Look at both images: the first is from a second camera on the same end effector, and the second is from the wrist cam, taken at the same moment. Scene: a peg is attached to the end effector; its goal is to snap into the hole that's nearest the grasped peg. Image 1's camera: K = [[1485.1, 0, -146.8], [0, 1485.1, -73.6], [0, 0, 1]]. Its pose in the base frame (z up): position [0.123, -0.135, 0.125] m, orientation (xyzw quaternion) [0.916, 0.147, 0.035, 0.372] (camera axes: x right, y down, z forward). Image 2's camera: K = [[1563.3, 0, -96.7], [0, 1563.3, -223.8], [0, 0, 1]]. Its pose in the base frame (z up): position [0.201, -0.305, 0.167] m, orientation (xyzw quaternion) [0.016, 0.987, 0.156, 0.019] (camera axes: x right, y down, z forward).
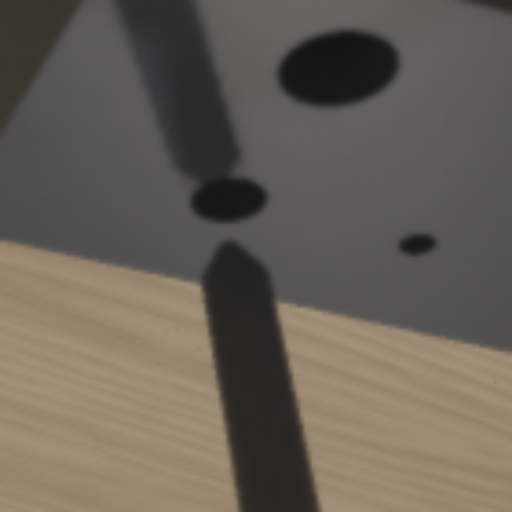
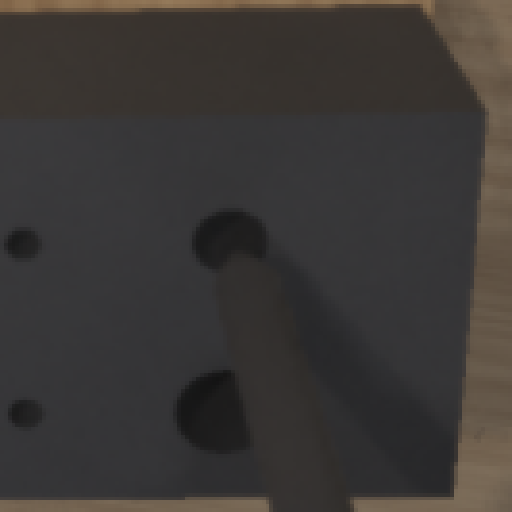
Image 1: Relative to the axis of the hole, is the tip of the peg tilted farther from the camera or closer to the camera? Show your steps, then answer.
If it were straight, the peg would be seen about 56° from end-on
It's seen about 51° from end-on
Its tail end leans 56 - 51 = 5° closer to the camera, so its tip points farther from the camera
Answer: farther
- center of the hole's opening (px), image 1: (228, 200)
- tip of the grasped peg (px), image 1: (229, 247)
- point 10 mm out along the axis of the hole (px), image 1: (245, 305)
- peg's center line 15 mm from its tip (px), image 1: (259, 406)
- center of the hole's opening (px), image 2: (230, 241)
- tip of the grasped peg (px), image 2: (239, 259)
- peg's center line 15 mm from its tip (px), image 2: (278, 395)
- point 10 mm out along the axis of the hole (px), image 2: (251, 315)
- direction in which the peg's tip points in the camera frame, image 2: [0.00, -0.39, 0.92]
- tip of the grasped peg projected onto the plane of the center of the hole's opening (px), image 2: (231, 231)
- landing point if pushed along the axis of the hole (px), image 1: (222, 207)
